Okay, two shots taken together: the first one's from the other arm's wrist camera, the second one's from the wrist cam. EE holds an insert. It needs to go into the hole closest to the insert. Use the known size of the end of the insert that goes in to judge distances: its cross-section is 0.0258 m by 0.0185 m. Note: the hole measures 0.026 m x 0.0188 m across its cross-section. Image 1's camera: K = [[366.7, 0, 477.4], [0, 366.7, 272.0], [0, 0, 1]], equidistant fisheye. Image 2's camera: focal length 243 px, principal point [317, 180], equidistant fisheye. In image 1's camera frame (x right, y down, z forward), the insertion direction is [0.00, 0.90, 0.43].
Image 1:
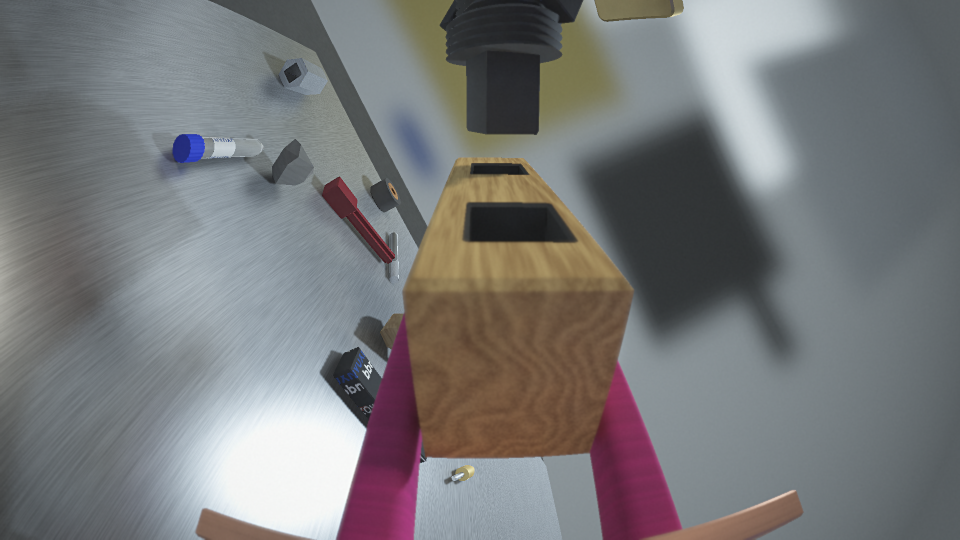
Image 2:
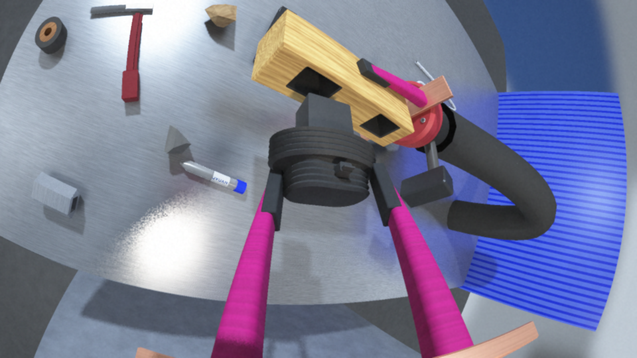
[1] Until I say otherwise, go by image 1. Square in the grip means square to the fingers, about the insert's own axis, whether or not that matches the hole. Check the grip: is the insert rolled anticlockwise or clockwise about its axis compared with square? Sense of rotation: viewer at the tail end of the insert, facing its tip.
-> Clockwise
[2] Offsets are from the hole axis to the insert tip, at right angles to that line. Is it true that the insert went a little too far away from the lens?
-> No
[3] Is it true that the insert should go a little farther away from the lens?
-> Yes
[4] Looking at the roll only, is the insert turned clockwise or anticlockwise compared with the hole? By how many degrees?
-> 16° anticlockwise
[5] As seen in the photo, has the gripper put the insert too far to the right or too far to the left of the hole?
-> It has put it too far to the right.
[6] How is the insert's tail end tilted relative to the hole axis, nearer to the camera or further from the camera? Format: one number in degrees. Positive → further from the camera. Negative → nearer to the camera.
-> 0
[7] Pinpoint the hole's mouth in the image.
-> [498, 168]
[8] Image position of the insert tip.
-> [500, 132]
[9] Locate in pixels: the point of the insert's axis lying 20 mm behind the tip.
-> [500, 77]
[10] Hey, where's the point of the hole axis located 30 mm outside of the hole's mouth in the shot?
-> [498, 89]
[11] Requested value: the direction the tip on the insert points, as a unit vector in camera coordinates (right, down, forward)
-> [0.00, 0.91, 0.42]
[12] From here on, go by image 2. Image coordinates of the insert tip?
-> [322, 107]
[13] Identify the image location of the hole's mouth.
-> [314, 86]
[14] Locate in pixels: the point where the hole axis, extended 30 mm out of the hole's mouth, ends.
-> [316, 127]
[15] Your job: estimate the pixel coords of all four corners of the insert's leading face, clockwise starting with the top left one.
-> [309, 92], [348, 104], [333, 121], [296, 111]
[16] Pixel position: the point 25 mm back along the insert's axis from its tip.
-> [324, 145]
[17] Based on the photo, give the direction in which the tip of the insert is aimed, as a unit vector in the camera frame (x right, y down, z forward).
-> [-0.03, -0.92, 0.38]
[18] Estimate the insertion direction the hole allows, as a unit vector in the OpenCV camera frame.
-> [-0.04, -0.93, 0.38]
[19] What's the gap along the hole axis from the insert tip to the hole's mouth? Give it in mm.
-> 14 mm
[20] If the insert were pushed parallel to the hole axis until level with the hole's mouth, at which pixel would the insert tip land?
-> [321, 90]
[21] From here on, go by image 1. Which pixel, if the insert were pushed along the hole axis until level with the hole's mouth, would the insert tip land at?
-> [499, 170]
